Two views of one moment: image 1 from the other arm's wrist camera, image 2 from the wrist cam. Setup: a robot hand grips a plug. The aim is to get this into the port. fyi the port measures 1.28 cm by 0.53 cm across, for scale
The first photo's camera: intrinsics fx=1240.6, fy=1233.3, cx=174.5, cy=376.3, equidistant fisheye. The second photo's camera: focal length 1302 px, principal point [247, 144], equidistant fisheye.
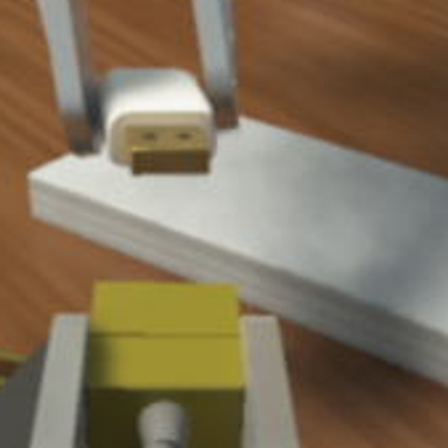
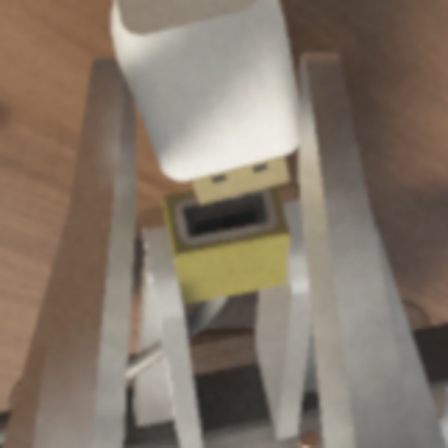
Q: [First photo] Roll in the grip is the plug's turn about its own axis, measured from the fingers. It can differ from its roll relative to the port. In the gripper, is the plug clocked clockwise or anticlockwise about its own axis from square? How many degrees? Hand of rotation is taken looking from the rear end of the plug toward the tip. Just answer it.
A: 11.3 degrees anticlockwise

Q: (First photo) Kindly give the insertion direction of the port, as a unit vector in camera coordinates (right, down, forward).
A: [0.00, 0.55, -0.83]

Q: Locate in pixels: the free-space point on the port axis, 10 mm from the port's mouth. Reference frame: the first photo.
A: [165, 279]

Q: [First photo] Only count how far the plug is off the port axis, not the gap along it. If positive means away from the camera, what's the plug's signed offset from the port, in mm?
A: -8.0 mm

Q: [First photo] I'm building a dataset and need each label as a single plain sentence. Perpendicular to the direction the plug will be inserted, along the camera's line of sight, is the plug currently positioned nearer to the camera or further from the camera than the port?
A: It is positioned nearer to the camera.

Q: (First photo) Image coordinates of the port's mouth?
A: [165, 316]

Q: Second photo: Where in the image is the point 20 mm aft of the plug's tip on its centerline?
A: [219, 100]

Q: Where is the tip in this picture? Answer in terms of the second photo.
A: [241, 178]

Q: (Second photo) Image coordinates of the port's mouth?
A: [225, 214]

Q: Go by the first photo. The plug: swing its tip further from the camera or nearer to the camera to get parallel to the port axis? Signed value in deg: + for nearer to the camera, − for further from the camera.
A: -5.2

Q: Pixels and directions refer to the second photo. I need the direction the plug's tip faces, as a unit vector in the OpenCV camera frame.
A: [0.13, 0.47, 0.87]

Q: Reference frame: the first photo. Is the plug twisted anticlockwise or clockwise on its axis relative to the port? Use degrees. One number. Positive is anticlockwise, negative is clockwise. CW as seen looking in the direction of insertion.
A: 1.1

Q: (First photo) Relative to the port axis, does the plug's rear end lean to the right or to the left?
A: Left

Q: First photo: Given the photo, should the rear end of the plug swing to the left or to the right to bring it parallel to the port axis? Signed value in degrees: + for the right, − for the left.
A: 6.7

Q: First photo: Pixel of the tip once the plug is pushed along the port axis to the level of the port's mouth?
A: [171, 262]

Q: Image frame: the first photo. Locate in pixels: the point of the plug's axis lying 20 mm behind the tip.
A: [156, 124]

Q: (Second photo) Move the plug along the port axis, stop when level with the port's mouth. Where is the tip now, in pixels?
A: [241, 261]

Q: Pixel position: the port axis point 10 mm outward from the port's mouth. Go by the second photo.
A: [225, 189]

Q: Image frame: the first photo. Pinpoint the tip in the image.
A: [171, 161]
